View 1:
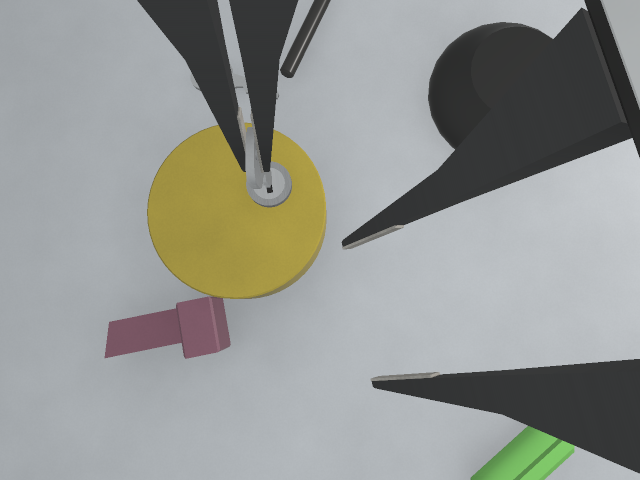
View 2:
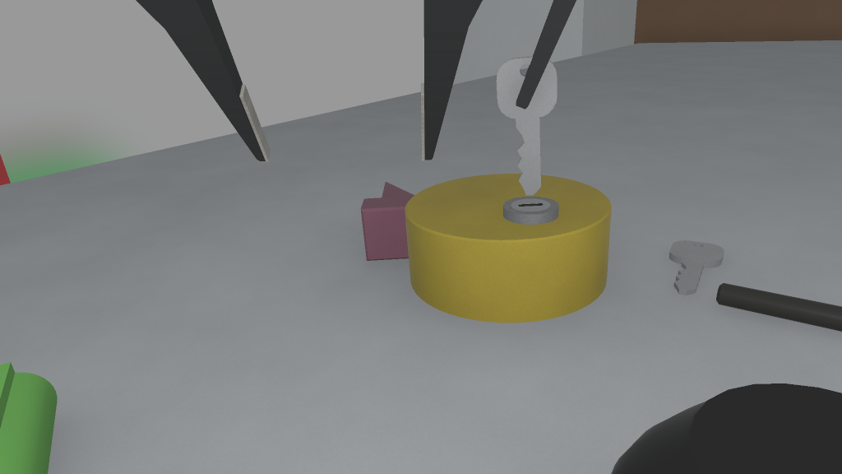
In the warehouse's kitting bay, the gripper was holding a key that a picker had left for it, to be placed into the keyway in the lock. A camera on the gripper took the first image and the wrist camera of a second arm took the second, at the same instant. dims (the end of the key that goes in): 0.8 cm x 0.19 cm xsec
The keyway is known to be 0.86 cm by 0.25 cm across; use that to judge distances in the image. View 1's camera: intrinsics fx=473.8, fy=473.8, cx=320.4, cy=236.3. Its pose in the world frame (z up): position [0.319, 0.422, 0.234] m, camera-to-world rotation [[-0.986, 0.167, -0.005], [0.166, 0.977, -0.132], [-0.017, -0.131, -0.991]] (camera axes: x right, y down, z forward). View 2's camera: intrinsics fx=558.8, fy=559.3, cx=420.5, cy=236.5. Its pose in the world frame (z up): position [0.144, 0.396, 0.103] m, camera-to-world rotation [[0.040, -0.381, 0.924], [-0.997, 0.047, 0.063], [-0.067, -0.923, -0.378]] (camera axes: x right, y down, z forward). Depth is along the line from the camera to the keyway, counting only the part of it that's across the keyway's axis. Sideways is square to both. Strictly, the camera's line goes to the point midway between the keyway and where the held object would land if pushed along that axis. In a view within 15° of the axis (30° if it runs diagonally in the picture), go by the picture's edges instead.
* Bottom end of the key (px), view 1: [269, 181]
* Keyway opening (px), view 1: [268, 183]
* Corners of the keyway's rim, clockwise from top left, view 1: [264, 174], [270, 173], [273, 192], [267, 193]
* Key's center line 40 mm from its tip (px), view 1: [253, 156]
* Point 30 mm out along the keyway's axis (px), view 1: [258, 163]
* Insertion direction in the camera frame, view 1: [0.02, 0.13, 0.99]
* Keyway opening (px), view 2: [530, 205]
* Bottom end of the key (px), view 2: [529, 194]
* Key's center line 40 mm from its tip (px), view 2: [526, 78]
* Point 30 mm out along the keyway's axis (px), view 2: [531, 121]
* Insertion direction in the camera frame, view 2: [0.07, 0.92, 0.38]
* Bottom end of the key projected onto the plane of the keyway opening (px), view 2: [529, 205]
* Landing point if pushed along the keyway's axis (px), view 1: [271, 184]
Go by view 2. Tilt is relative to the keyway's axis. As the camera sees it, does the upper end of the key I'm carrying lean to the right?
No
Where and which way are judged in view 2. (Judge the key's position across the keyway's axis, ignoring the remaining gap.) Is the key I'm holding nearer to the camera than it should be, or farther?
It's nearer than it should be.
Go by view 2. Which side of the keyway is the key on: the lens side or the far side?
the lens side
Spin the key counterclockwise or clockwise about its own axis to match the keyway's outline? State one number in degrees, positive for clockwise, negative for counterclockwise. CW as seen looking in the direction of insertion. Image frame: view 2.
-9
